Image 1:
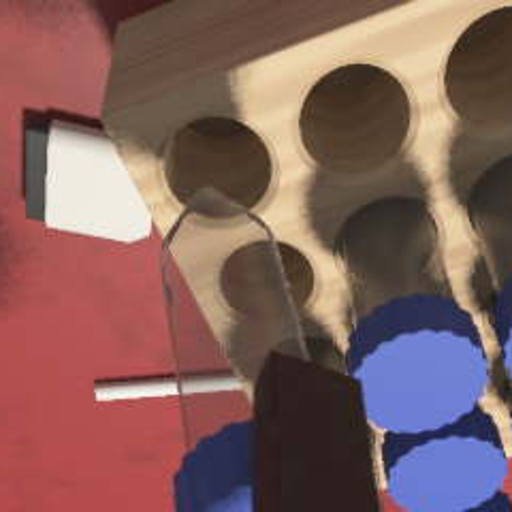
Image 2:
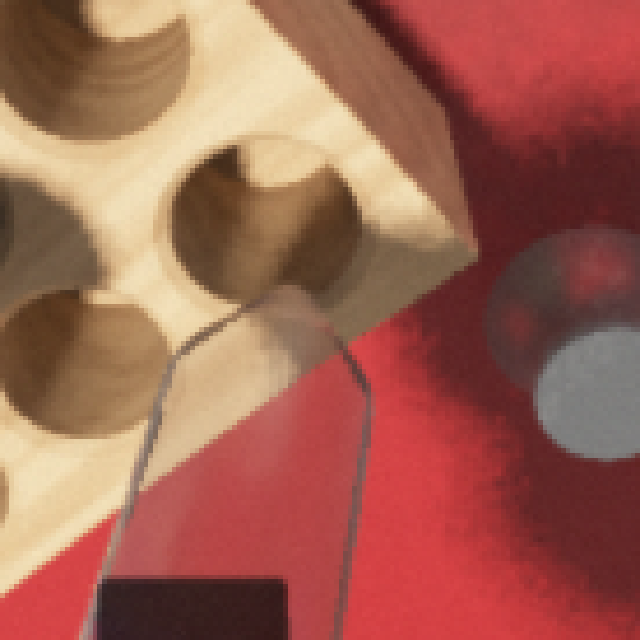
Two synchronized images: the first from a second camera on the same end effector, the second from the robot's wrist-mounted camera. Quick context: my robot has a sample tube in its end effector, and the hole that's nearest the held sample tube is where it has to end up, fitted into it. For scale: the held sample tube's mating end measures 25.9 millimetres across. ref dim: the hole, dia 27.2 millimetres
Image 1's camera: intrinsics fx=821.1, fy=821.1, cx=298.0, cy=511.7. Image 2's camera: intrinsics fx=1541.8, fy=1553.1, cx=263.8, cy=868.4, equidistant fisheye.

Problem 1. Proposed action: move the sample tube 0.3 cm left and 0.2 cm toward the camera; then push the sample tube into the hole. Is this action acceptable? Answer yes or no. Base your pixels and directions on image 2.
No. Swing the sample tube's rear end 7 degrees right, pivoting on its leading end. Then make that move, and slide it straight in.
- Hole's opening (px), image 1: (218, 174)
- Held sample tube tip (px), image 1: (206, 199)
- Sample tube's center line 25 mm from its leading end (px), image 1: (220, 264)
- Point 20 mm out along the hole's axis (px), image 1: (217, 219)
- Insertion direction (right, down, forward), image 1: [-0.06, -0.78, 0.62]
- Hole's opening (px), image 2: (264, 233)
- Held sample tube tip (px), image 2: (290, 306)
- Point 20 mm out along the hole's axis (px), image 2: (264, 304)
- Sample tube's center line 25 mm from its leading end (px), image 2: (265, 413)
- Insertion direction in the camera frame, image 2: [0.00, -0.77, 0.63]
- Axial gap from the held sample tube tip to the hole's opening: 1.7 cm
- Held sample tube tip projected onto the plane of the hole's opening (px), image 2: (289, 247)
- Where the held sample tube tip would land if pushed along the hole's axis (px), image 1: (207, 161)

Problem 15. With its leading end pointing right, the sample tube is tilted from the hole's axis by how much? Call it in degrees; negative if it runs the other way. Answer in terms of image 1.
-7

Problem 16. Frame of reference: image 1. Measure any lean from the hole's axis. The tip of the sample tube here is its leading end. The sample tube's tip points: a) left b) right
a

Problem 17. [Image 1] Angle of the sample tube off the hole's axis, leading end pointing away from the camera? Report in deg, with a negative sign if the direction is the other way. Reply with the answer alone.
-1
